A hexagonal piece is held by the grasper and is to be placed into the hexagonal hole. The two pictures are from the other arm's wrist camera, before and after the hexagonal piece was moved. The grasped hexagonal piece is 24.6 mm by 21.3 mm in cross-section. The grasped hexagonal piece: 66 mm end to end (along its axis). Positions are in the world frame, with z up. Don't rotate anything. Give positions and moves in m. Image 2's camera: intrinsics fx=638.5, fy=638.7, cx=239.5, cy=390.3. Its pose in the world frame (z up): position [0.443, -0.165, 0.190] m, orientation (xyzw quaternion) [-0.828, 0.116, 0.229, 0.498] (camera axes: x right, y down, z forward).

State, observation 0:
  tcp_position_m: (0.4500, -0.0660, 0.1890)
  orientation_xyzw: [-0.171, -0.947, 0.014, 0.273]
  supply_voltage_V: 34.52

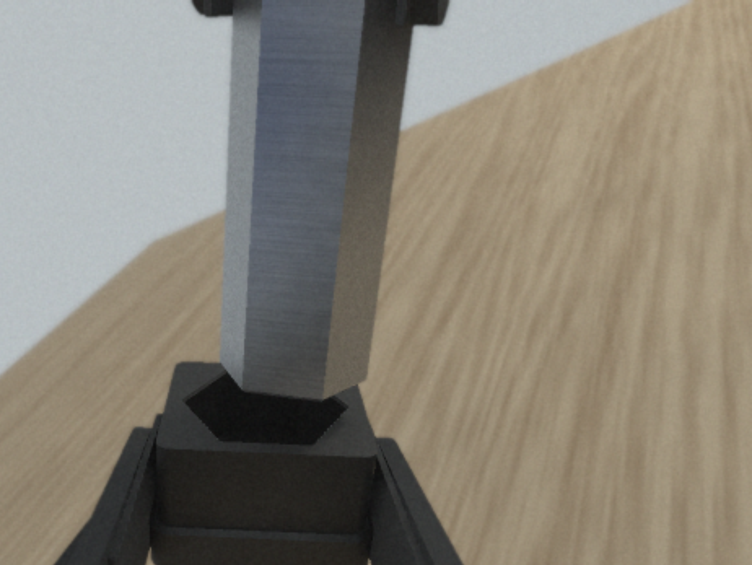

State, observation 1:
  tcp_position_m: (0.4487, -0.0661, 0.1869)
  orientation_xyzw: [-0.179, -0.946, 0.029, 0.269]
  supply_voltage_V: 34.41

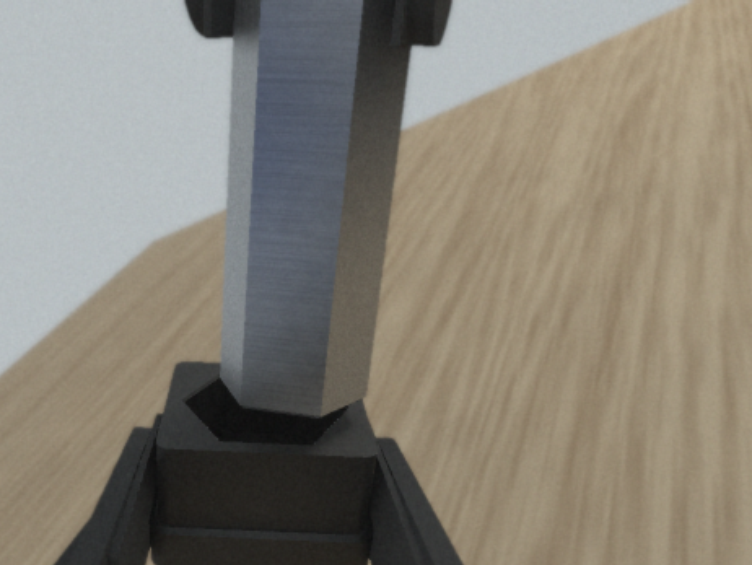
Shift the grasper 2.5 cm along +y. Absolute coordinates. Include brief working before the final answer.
Now at (0.4487, -0.0661, 0.1869)
Move by (0.0000, 0.0250, 0.0000)
x: 0.4487 + 0.0000 = 0.4487
y: -0.0661 + 0.0250 = -0.0411
z: 0.1869 + 0.0000 = 0.1869
Final answer: (0.4487, -0.0411, 0.1869)
